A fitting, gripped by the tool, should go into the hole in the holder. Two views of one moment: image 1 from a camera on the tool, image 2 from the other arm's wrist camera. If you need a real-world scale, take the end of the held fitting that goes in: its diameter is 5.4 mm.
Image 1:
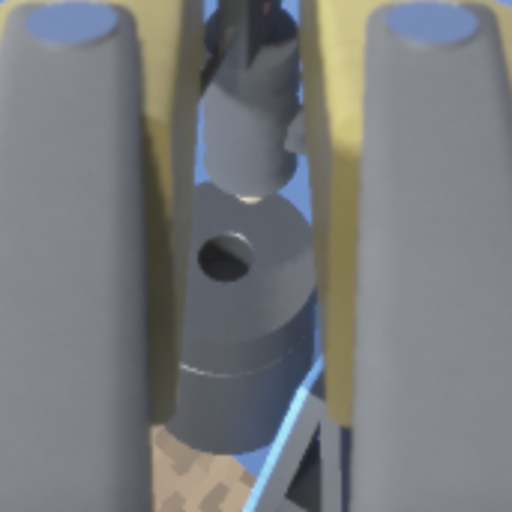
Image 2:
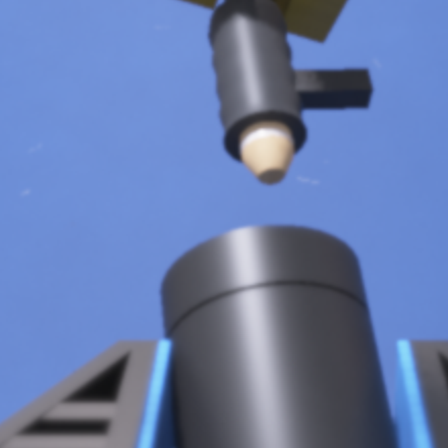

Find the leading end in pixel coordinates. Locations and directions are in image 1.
[251, 189]
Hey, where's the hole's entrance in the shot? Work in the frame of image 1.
[226, 256]
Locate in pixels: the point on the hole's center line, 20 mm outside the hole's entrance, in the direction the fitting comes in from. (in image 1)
[223, 136]
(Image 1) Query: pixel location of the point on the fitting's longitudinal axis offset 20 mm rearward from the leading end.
[250, 51]
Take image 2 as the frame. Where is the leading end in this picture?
[271, 176]
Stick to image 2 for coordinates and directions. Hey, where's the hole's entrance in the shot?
[261, 284]
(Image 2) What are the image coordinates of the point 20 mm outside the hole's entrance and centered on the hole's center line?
[236, 125]
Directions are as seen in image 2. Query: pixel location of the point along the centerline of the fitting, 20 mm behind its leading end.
[248, 36]
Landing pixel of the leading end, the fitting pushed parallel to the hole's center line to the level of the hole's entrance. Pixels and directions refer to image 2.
[289, 283]
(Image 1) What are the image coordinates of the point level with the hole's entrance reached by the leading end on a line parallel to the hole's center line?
[251, 265]
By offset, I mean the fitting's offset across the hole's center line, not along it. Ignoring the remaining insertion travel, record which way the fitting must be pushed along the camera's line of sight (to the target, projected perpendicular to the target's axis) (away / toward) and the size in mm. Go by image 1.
Away, 1.1 mm
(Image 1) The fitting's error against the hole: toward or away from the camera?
Toward
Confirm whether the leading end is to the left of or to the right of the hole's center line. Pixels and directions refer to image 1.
Right
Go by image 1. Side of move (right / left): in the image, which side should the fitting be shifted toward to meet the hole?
Left
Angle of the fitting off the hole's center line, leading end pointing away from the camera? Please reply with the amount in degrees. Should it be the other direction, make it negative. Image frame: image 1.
0
